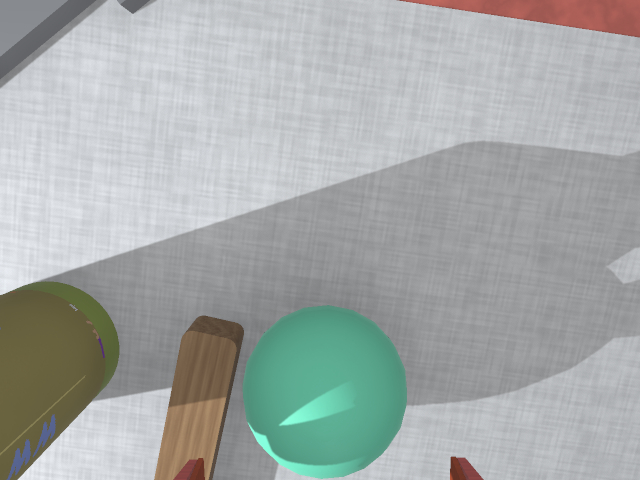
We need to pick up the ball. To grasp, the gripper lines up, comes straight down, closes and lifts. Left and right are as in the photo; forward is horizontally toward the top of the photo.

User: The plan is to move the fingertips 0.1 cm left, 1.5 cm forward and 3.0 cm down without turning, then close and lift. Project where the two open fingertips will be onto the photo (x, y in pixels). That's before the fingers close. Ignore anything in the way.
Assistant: (220, 389) and (430, 388)

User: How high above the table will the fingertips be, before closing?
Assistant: 4.0 cm

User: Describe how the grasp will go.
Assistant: It's held firmly, and lifts cleanly.
